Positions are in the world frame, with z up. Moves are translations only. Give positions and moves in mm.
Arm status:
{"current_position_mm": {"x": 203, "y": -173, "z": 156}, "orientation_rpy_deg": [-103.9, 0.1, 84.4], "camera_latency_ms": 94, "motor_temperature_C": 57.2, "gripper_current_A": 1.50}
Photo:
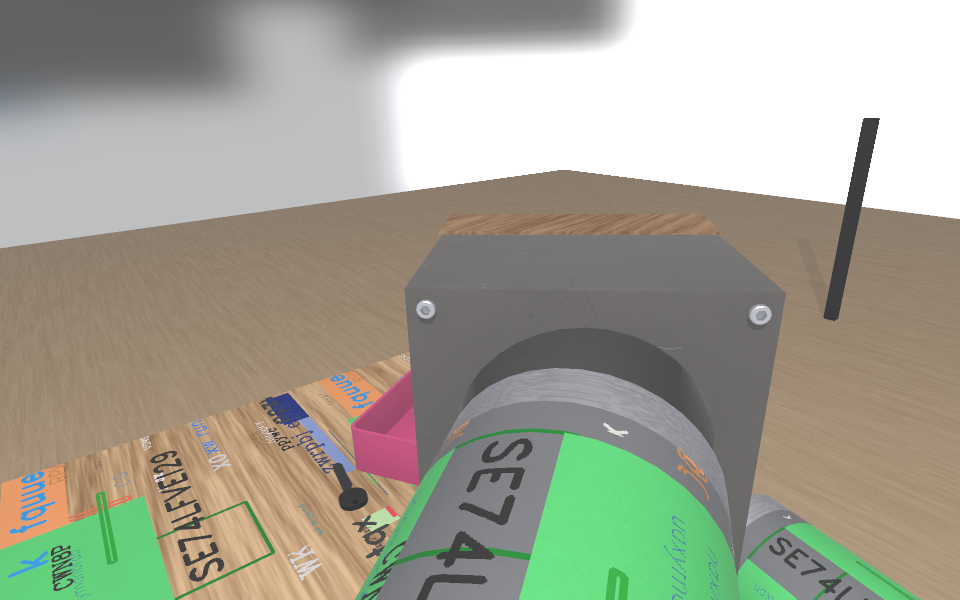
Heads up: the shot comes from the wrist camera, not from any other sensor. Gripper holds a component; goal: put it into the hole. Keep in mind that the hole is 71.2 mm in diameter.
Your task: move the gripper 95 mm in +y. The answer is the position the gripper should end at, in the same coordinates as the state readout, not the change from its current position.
{"x": 203, "y": -78, "z": 156}

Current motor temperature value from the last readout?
57.2 C
